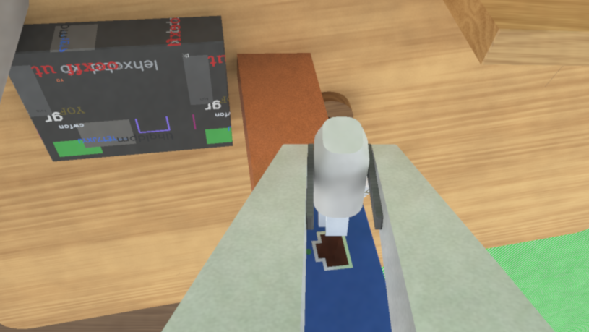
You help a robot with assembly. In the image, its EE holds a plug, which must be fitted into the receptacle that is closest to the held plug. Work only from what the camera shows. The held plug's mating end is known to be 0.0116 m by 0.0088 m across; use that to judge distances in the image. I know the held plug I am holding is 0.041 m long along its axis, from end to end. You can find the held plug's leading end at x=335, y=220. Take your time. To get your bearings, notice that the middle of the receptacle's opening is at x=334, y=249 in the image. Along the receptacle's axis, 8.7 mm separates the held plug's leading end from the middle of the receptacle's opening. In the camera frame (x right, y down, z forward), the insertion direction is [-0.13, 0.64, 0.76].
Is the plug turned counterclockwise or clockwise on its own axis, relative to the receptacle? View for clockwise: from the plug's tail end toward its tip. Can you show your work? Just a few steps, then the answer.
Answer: Across its tip, its midline runs from x=321, y=220 to x=349, y=220
Matched to the receptacle, that would run from x=322, y=222 to x=349, y=218
So it's rolled about 10° clockwise
So: Clockwise
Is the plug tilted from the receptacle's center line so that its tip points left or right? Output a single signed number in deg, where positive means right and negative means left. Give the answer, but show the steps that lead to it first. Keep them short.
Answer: Tip at x=335, y=220
30 mm back along its center line: x=340, y=161
If it were straight, that would be at x=352, y=159
The difference has a component of 10.9 px left
At about 3.64 px/mm, that's 10.9 / 3.64 = 3.0 mm
Its tail end leans asin(3.0 / 30) = 6° that way, so its tip points right
So: 6
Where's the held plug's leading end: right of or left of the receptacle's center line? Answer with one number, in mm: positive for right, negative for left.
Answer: -2.2
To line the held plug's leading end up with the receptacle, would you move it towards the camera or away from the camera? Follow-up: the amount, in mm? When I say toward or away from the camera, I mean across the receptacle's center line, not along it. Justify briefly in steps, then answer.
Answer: Tip at x=335, y=220, receptacle at x=334, y=249
Gap along the axis ≈ 8.7 mm
Pushed straight in, it lands at x=331, y=235
Its miss has a component of 13.2 px away from the camera
Scale that way ≈ 2.57 px/mm
Offset = 13.2 / 2.57 = 5.1 mm
So: 5.1 mm towards
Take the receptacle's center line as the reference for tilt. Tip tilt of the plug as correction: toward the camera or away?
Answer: As correction, the tip should be tilted 3° toward the camera.
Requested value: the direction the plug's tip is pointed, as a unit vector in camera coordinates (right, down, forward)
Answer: [-0.02, 0.62, 0.78]
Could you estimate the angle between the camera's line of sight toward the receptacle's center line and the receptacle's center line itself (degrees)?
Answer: 32
